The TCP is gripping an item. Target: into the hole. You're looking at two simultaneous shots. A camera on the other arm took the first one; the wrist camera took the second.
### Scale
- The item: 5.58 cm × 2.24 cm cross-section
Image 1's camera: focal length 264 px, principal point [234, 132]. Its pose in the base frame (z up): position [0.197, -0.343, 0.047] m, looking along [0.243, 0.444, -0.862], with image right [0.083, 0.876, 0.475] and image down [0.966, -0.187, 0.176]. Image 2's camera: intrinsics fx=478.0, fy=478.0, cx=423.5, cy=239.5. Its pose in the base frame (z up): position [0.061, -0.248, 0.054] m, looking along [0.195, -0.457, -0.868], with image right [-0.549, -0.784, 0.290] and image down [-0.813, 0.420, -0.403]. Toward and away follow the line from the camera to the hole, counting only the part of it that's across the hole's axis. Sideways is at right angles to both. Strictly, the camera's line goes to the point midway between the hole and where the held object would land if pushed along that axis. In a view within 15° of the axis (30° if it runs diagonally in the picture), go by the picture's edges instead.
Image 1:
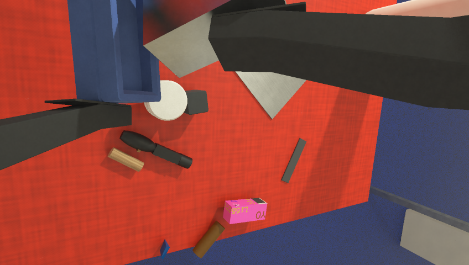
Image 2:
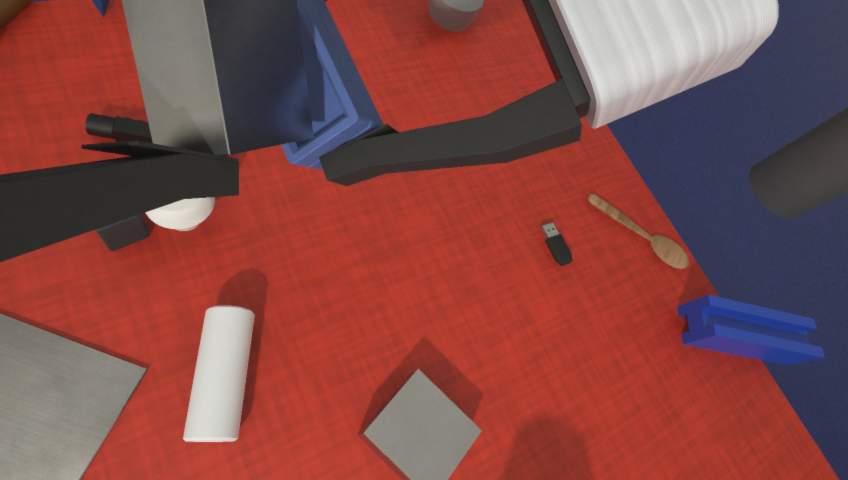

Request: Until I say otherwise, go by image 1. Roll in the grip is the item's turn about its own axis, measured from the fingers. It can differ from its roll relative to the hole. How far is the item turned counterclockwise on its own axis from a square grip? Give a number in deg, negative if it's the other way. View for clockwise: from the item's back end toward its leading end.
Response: 1
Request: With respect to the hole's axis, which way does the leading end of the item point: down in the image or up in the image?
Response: down
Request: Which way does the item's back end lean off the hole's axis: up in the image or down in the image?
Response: up
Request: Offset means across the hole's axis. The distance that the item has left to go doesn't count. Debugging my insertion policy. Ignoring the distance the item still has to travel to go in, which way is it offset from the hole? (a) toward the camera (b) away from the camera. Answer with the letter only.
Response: a
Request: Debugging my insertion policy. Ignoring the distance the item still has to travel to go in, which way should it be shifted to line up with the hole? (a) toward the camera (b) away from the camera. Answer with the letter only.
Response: b
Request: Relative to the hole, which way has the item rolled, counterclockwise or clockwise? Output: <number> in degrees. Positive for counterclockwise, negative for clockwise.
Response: -28
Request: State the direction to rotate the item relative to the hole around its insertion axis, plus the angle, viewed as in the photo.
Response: counterclockwise, 28°
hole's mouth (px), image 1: [137, 30]
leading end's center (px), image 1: [160, 15]
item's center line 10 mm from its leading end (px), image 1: [178, 5]
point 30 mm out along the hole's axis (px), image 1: [196, 22]
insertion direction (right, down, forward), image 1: [-0.96, 0.01, 0.28]
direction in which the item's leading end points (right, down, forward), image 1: [-0.90, 0.31, 0.31]
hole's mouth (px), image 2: [288, 66]
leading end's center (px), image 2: [274, 57]
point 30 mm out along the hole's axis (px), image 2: [229, 37]
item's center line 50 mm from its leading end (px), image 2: [173, 43]
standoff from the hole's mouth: 14 mm
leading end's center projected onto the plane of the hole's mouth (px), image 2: [299, 70]
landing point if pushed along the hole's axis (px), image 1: [132, 19]
